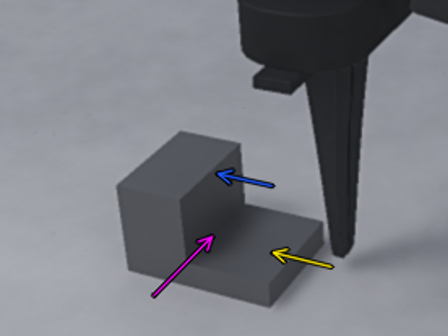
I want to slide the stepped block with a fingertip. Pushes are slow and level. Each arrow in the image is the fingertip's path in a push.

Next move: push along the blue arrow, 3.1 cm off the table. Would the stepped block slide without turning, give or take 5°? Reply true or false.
false
